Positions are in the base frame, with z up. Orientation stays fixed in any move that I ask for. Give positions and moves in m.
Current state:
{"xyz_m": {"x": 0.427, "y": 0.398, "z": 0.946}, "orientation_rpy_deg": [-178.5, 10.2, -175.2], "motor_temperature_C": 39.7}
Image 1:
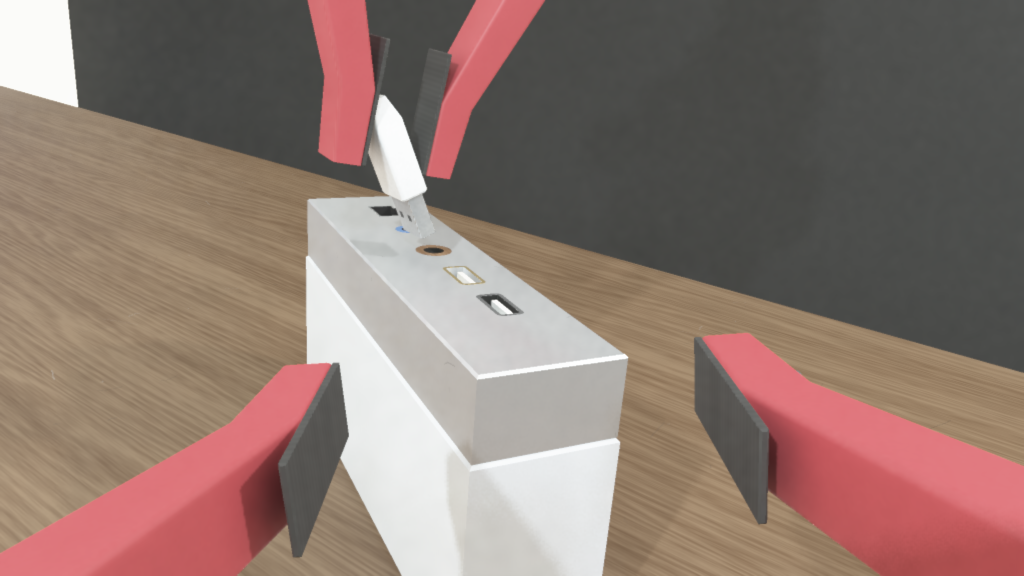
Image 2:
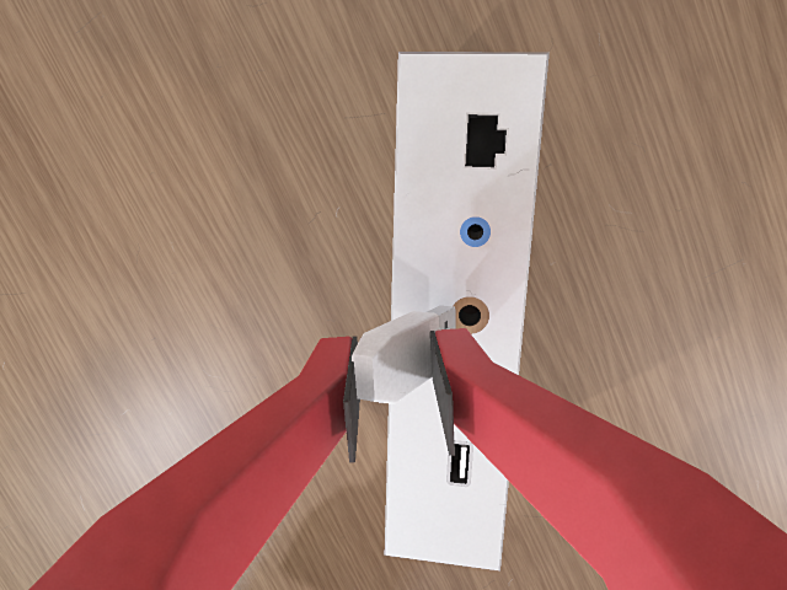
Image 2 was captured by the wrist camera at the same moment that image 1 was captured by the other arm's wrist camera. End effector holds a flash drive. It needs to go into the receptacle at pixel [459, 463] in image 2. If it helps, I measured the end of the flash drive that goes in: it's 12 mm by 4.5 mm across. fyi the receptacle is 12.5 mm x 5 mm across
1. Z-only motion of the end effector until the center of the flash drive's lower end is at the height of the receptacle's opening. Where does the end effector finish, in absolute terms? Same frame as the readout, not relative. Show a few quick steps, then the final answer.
Now at {"x": 0.427, "y": 0.398, "z": 0.946}
Move by {"x": 0.000, "y": 0.000, "z": -0.006}
x: 0.427 + 0.000 = 0.427
y: 0.398 + 0.000 = 0.398
z: 0.946 - 0.006 = 0.940
Answer: {"x": 0.427, "y": 0.398, "z": 0.940}
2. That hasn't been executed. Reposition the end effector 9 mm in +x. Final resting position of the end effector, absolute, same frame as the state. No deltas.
{"x": 0.436, "y": 0.398, "z": 0.946}
